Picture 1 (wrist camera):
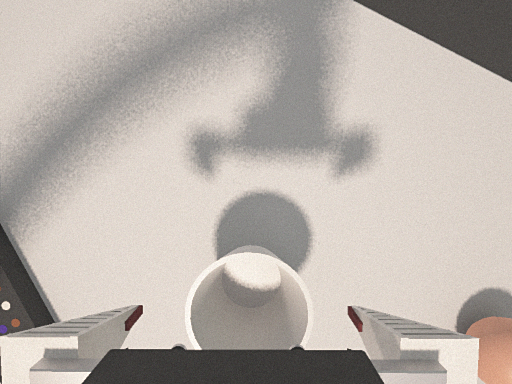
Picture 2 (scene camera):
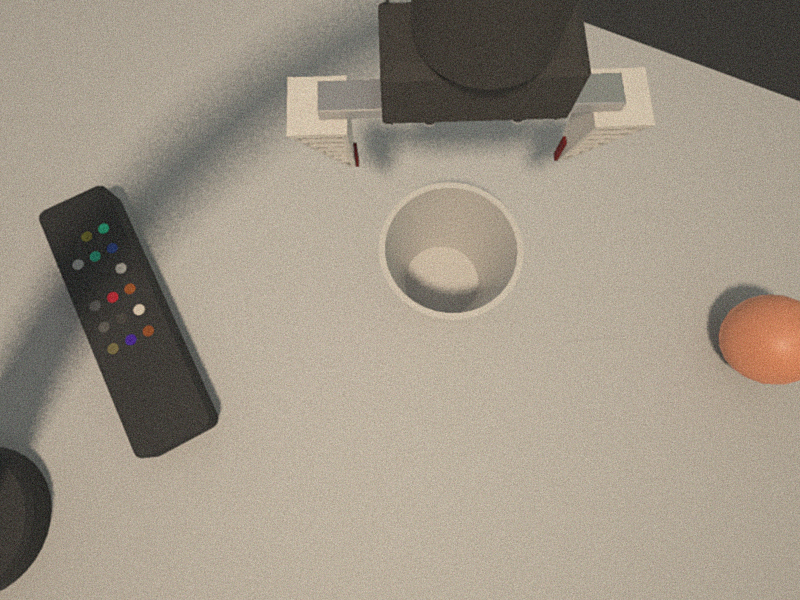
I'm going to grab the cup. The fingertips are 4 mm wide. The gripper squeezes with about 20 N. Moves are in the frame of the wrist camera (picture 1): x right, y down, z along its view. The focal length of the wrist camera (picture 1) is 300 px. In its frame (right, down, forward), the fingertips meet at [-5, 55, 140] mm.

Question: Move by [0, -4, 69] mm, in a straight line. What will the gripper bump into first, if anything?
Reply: Nothing

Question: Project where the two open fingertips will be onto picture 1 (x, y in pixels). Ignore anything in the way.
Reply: [180, 264] and [317, 264]

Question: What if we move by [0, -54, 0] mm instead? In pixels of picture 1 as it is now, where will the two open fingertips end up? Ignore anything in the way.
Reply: [143, 193] and [347, 194]

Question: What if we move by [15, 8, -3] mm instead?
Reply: [173, 328] and [381, 329]

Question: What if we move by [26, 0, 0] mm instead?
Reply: [198, 308] and [402, 309]

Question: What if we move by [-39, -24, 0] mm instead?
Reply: [58, 257] and [262, 257]

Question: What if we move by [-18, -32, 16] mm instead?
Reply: [119, 235] and [302, 235]

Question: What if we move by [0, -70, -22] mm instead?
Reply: [122, 152] and [364, 153]

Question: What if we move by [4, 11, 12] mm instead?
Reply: [159, 322] and [347, 323]
